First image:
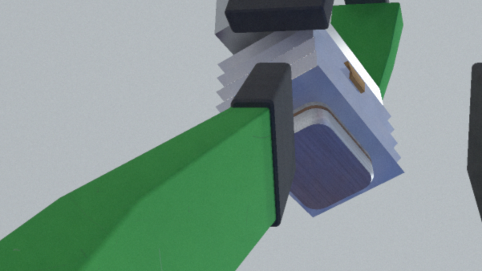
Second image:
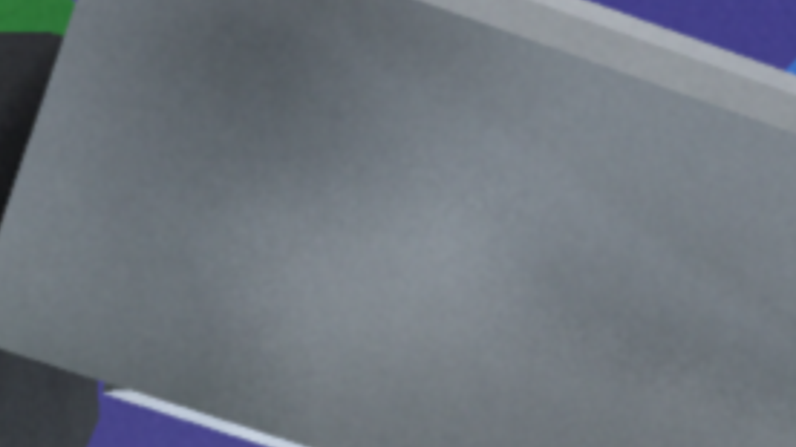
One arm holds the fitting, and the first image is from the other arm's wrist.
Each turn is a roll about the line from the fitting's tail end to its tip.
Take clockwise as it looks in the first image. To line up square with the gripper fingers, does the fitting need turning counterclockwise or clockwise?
Clockwise
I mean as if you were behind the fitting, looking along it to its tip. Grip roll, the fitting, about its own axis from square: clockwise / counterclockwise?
Clockwise
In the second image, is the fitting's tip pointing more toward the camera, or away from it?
Away
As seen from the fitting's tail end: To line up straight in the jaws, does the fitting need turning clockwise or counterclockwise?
Counterclockwise
